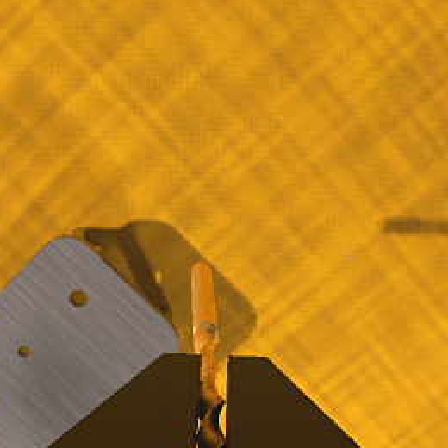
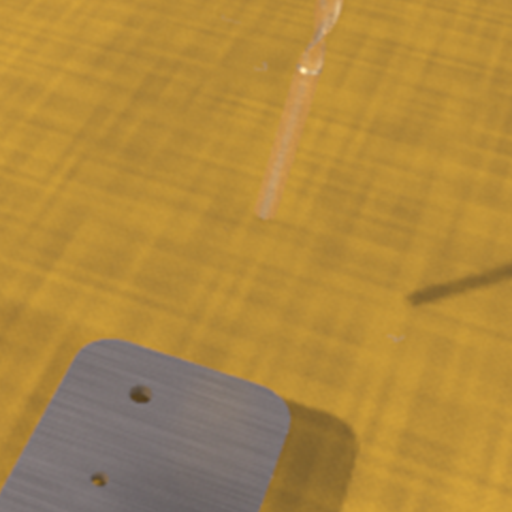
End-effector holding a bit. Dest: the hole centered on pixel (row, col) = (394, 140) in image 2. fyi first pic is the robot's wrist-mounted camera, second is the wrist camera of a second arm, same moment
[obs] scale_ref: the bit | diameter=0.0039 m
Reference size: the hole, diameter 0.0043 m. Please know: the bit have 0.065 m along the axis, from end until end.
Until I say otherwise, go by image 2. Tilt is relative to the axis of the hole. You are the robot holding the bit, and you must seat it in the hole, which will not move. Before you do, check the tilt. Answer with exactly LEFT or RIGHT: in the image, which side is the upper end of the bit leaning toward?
RIGHT
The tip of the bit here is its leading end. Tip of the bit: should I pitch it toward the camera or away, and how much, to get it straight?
Away, 2°
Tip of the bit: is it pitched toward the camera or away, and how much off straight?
Toward, 2°
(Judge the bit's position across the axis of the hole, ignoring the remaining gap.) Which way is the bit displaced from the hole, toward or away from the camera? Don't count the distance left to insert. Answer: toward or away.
away
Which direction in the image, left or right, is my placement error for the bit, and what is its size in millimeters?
Right, 15.1 mm
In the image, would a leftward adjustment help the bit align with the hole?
Yes
